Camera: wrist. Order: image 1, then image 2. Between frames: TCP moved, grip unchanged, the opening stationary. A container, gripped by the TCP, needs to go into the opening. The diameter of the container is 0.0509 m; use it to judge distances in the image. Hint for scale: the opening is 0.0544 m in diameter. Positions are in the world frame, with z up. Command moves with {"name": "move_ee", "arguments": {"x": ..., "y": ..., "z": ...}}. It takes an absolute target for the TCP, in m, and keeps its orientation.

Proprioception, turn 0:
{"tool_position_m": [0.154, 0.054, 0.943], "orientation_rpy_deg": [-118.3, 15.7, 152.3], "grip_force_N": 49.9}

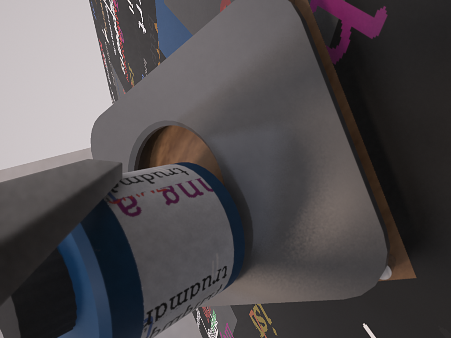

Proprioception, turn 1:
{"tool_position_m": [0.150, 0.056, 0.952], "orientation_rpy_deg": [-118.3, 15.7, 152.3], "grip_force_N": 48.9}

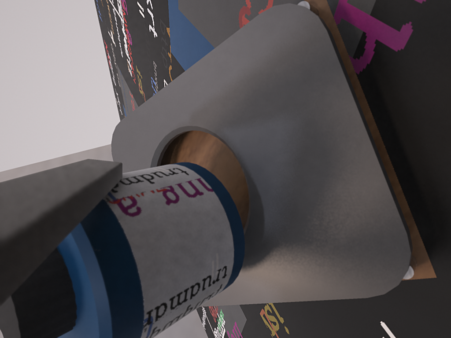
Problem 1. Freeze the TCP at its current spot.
{"name": "move_ee", "arguments": {"x": 0.150, "y": 0.056, "z": 0.952}}
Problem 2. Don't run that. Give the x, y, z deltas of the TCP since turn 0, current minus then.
[-0.004, 0.002, 0.009]
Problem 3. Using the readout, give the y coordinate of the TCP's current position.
0.056 m
